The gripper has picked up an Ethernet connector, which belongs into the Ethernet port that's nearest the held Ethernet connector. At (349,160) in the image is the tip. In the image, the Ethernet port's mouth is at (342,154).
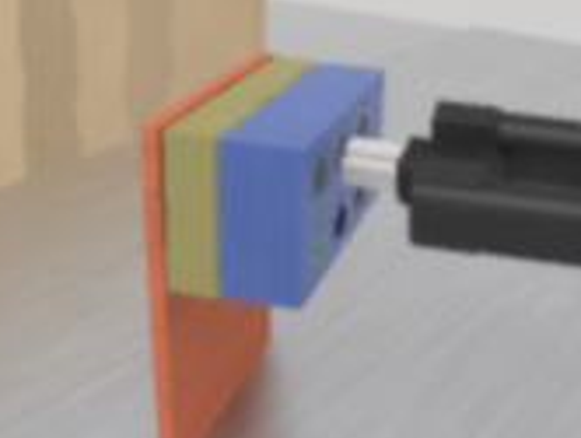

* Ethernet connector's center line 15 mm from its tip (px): (404,169)
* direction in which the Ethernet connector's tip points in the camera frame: [-0.93, -0.17, 0.32]
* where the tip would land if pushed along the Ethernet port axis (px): (338,158)
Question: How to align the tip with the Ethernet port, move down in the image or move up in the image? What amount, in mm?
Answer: up, 1.3 mm
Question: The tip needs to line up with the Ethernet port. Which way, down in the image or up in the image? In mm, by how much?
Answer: up, 1.3 mm
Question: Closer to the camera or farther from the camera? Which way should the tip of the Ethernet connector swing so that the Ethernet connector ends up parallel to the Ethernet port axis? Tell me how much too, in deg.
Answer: closer, 6°
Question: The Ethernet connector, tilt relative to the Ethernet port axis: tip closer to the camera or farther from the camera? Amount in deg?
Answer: farther, 6°
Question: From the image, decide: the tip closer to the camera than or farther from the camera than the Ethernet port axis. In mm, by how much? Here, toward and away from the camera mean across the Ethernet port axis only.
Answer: Unclear from this view: somewhere between 11.0 mm closer and 6.0 mm farther. I'd look again from closer, or from another side.
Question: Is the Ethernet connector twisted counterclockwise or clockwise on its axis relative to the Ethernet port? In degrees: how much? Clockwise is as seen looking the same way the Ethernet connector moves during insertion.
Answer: Unclear from this view: somewhere between 4° counterclockwise and 41° counterclockwise. I'd look again from closer, or from another side.
